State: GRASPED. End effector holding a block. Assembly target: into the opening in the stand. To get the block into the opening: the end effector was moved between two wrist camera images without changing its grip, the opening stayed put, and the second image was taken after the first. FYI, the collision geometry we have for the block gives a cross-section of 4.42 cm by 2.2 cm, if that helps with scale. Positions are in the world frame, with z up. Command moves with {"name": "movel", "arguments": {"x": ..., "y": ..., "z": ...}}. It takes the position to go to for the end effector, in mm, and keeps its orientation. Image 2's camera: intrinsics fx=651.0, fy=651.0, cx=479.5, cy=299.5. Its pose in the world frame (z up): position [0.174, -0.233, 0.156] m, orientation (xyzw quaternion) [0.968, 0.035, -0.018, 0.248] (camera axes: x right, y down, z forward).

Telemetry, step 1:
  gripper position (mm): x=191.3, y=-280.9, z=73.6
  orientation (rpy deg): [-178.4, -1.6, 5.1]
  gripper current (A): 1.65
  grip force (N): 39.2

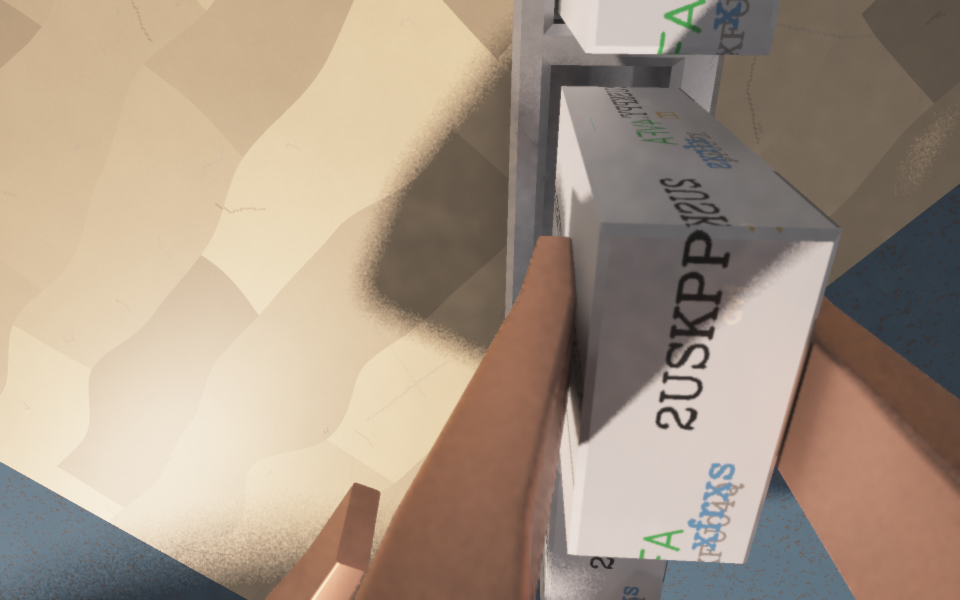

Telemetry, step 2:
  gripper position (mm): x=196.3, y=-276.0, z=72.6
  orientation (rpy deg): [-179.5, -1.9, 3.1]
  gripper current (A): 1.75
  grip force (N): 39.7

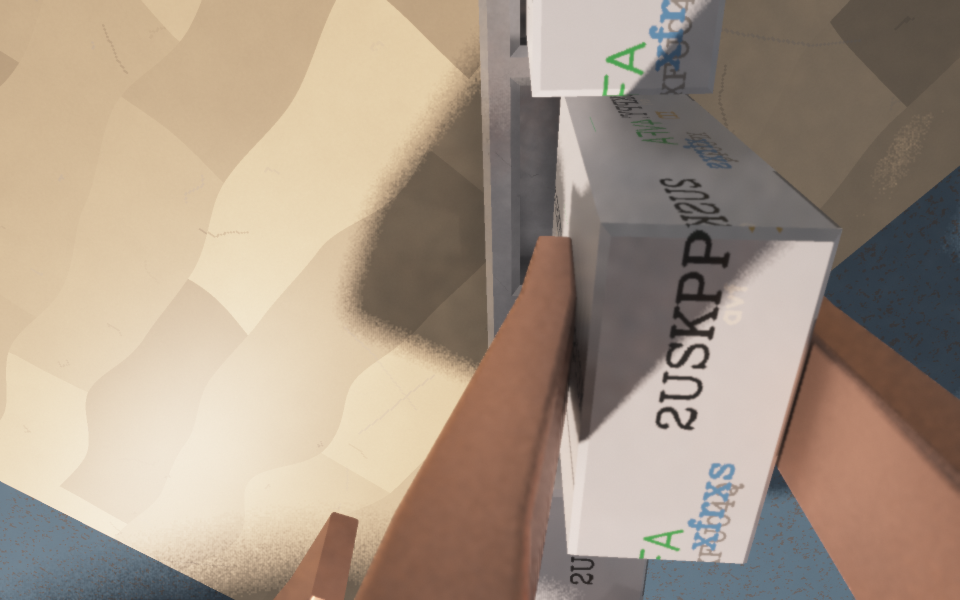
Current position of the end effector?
x=196.3, y=-276.0, z=72.6

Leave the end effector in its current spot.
{"name": "movel", "arguments": {"x": 196.3, "y": -276.0, "z": 72.6}}

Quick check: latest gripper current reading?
1.75 A

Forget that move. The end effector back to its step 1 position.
{"name": "movel", "arguments": {"x": 191.3, "y": -280.9, "z": 73.6}}
